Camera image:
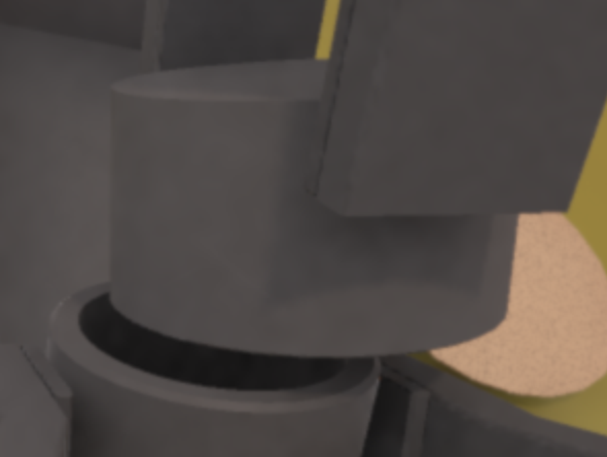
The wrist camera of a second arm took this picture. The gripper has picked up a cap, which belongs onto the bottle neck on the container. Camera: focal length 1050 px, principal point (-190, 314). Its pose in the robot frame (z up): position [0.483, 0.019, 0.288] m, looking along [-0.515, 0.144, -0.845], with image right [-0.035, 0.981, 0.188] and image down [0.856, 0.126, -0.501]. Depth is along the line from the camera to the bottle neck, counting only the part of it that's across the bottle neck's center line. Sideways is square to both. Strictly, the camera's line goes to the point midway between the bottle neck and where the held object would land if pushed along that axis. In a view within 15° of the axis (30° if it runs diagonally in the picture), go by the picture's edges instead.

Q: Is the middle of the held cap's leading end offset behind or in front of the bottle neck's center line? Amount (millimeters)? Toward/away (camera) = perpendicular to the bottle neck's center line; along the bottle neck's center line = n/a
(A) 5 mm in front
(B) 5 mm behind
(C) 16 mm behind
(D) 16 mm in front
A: B
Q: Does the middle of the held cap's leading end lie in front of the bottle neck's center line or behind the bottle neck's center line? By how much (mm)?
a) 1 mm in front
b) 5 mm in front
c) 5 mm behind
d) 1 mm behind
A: c
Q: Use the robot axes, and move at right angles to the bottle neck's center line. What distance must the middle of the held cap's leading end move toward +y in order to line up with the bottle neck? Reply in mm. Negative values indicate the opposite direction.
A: -10
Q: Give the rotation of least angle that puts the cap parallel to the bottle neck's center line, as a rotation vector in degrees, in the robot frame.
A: [-4, 7, -1]
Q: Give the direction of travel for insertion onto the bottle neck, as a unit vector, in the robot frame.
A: [0.58, 0.17, -0.80]
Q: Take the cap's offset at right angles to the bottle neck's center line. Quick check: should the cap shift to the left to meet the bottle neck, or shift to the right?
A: It should shift to the left.
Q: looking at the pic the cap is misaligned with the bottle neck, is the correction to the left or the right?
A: to the left
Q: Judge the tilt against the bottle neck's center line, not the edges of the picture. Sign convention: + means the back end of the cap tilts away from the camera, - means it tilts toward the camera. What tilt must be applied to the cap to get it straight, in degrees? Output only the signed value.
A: -4
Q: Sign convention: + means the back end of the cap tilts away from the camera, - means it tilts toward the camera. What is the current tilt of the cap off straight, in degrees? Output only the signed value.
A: +4
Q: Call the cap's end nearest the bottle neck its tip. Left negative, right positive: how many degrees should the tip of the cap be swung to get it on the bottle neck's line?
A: -7°
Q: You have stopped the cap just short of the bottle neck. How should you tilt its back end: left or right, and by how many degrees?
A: Right, 7°
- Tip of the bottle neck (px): (208, 331)
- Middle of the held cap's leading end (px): (294, 297)
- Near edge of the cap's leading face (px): (288, 356)
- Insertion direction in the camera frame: [0.00, 0.92, 0.40]
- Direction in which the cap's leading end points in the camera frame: [0.08, 0.95, 0.29]
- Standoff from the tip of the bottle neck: 5 mm
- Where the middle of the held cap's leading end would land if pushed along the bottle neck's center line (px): (287, 331)
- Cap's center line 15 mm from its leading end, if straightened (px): (316, 186)
